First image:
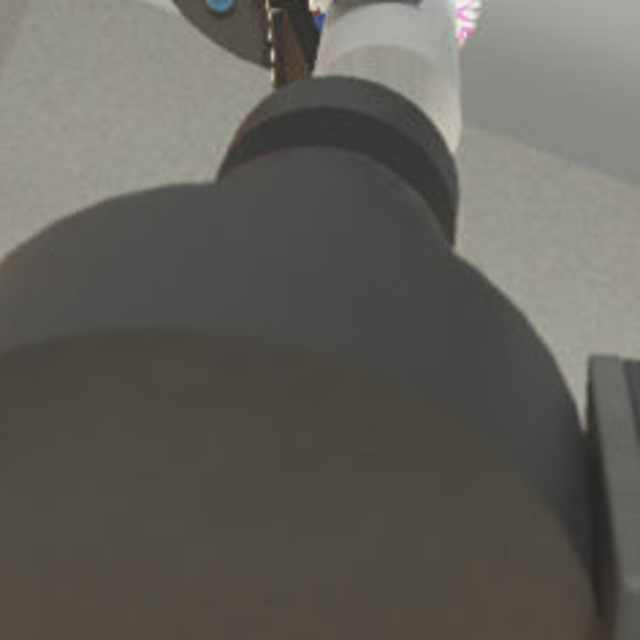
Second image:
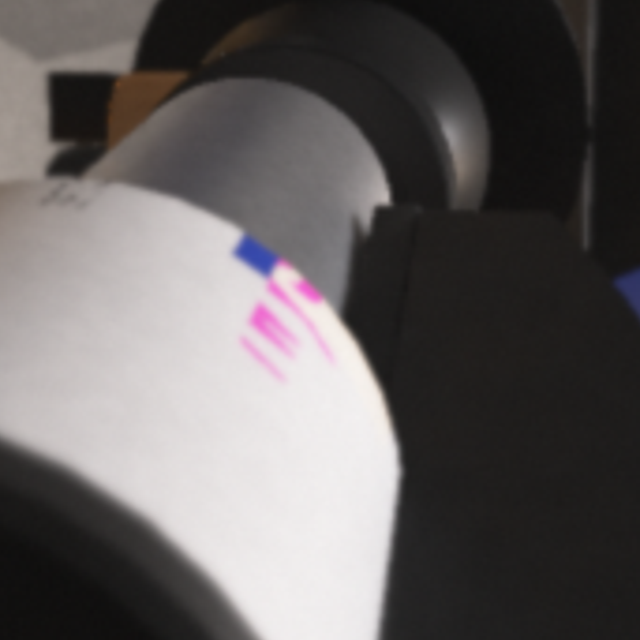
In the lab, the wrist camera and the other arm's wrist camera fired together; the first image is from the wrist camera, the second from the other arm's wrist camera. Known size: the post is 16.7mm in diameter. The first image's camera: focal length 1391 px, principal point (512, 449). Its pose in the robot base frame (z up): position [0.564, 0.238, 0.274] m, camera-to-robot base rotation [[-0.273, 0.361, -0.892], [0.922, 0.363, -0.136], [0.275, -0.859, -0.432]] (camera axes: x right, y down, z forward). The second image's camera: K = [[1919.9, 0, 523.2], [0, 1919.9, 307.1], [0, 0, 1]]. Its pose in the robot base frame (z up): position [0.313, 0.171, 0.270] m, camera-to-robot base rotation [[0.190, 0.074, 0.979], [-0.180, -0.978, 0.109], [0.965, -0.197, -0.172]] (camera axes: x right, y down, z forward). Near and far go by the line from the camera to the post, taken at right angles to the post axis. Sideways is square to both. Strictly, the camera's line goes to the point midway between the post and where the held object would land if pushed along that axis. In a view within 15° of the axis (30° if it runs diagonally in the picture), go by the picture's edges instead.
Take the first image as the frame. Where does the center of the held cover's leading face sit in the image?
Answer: (343, 189)
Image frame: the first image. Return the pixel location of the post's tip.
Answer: (384, 120)
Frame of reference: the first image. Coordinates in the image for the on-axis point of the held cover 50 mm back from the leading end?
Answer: (263, 484)
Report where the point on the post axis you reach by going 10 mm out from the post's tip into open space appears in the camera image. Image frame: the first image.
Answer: (381, 157)
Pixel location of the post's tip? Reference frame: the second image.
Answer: (251, 217)
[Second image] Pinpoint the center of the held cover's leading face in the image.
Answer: (286, 210)
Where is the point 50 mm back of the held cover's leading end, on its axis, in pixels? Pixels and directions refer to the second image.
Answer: (357, 125)
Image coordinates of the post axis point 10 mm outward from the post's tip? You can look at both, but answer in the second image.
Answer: (272, 183)
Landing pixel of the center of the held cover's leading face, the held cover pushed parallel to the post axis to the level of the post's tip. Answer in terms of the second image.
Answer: (251, 273)
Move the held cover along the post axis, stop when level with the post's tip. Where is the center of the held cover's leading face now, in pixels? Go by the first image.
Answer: (351, 121)
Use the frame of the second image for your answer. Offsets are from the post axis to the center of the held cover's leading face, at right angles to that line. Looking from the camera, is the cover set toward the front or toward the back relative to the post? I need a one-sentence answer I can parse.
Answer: It is set toward the back.
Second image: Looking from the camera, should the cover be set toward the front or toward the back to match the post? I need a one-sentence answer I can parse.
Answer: It should be set toward the front.
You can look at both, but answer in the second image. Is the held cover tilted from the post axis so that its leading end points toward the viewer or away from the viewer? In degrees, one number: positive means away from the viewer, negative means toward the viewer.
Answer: -2.2
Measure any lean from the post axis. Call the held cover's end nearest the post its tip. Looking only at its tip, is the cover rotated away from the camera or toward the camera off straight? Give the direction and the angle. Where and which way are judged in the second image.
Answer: Toward the camera, 2.2°
